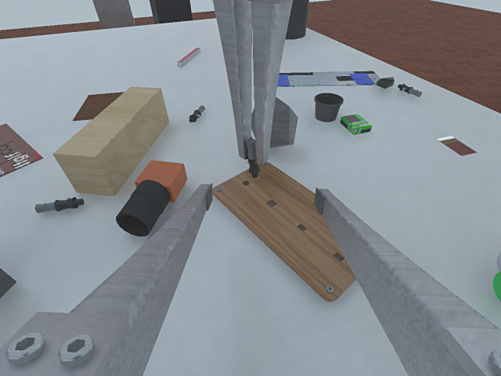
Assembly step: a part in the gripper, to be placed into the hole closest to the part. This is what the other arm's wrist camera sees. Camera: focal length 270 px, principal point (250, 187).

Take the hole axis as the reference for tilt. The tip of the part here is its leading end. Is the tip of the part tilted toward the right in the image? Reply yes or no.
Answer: yes
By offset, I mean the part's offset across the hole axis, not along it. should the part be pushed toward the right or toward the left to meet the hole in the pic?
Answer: toward the left
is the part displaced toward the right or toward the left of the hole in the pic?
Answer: toward the right
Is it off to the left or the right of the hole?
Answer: right
